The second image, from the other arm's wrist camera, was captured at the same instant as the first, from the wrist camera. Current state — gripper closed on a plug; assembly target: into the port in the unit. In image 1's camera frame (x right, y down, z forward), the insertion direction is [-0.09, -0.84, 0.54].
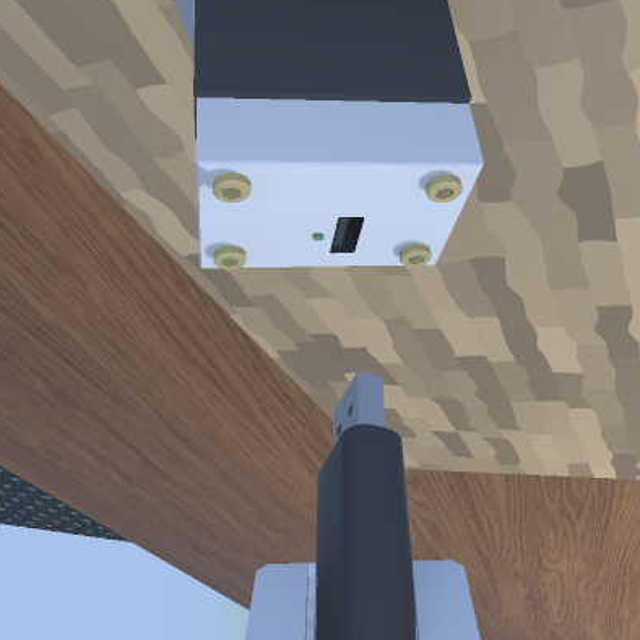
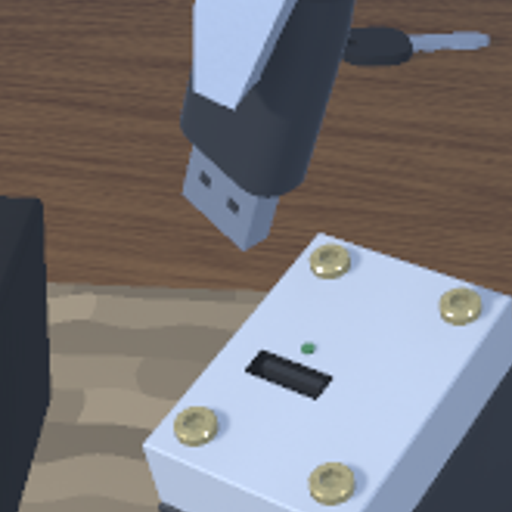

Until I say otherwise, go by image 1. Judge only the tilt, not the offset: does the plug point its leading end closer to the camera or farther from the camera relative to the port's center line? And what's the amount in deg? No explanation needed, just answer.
Farther, 20°
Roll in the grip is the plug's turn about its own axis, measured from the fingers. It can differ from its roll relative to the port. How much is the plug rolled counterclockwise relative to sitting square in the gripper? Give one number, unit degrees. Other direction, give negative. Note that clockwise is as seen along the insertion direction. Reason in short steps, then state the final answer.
Across its leading end, its midline runs from (344, 392) to (369, 398)
Square in the fingers, that would run from (343, 395) to (370, 395)
So it's rolled about 21° clockwise
Answer: -21
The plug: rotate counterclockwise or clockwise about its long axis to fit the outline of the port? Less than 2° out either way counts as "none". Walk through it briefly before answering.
Across its leading end, its midline runs from (344, 392) to (369, 398)
Matched to the port, that would run from (343, 394) to (370, 396)
So it's rolled about 13° clockwise
Answer: Counterclockwise
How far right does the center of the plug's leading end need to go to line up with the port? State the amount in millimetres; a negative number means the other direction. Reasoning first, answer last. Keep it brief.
Leading end at (357, 395), port at (346, 235)
Gap along the axis ≈ 28.1 mm
Pushed straight in, it lands at (341, 250)
Its miss has a component of 7.0 px left
Scale that way ≈ 5.45 px/mm
Offset = 7.0 / 5.45 = 1.3 mm
Answer: 1.3
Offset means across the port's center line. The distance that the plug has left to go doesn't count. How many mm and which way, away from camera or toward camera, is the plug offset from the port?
5.1 mm away from the camera.
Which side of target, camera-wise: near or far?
Far.
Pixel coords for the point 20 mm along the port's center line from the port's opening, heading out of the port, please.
(358, 337)
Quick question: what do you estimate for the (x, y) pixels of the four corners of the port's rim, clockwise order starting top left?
(338, 217), (365, 217), (354, 252), (329, 253)
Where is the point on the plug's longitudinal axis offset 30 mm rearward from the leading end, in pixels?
(362, 571)
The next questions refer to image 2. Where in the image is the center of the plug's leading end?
(224, 216)
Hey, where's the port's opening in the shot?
(288, 374)
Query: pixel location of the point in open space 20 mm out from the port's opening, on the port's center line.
(266, 273)
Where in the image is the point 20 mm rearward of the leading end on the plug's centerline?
(253, 103)
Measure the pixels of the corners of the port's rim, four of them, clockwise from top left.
(261, 348), (334, 377), (316, 400), (243, 371)
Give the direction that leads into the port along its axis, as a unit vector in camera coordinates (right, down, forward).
[0.17, 0.76, 0.63]
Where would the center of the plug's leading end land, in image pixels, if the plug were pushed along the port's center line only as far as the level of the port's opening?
(258, 360)
